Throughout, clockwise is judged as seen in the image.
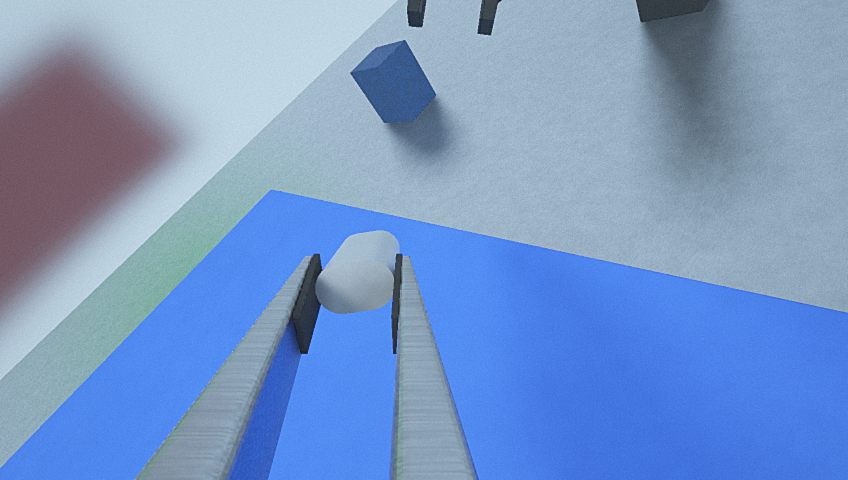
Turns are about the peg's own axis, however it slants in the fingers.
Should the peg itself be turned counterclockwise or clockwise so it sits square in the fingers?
Clockwise
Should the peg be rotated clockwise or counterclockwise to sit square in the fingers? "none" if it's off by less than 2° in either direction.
Clockwise
